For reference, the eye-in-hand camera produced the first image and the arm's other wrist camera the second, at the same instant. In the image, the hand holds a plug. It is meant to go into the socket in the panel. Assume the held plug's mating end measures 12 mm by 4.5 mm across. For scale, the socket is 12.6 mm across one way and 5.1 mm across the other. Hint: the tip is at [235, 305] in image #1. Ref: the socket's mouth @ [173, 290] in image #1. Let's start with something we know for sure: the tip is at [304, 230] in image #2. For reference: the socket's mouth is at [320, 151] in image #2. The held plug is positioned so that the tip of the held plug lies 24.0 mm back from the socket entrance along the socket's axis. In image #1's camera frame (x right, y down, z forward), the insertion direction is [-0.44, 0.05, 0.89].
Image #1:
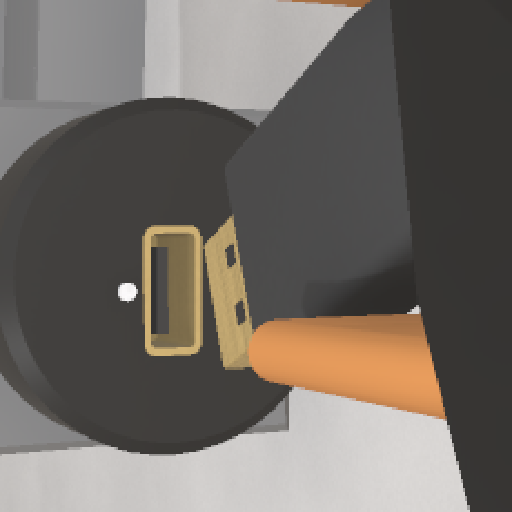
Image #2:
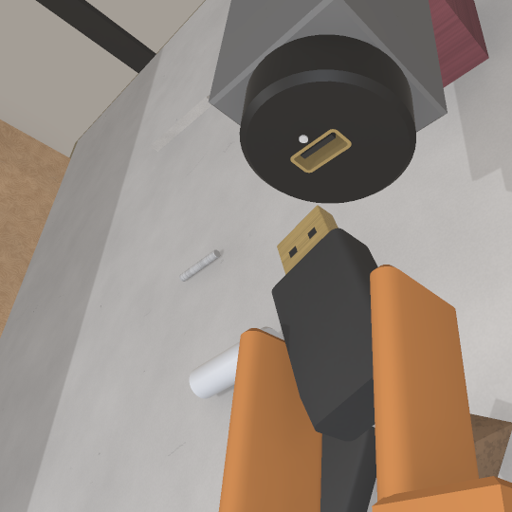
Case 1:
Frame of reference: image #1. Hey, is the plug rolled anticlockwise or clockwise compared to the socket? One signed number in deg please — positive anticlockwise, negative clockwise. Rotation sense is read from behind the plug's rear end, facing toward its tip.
0
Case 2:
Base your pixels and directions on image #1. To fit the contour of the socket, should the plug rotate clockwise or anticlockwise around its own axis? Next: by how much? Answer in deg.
0 degrees
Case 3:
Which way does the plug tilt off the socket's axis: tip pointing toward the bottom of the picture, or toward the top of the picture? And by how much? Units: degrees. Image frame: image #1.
down, 22 degrees
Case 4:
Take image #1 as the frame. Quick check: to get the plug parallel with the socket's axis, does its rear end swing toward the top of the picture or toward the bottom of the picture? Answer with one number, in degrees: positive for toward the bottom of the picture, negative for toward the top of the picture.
22
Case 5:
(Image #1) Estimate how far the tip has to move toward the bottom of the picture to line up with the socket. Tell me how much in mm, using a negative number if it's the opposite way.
-1.0
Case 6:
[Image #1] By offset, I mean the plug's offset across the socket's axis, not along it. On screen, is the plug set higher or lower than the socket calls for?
lower
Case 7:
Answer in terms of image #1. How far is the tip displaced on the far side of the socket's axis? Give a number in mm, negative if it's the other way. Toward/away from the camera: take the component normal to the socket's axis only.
-3.0
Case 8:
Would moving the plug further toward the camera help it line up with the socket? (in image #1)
No
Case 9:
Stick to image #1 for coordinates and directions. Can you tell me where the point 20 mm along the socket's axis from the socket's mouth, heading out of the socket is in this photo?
[247, 296]
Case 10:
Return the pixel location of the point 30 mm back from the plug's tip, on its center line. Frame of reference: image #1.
[387, 164]
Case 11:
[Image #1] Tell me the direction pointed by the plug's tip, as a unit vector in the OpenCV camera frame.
[-0.41, 0.42, 0.81]
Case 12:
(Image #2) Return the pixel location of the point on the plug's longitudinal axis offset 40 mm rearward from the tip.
[367, 393]
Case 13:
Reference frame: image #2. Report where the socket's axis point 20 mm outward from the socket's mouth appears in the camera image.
[318, 220]
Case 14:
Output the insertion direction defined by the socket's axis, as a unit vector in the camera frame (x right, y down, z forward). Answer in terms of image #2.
[0.00, -0.82, 0.58]
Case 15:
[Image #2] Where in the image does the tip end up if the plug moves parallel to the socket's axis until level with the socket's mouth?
[308, 145]
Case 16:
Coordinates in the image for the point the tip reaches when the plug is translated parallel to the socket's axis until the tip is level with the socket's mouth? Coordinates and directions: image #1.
[146, 296]
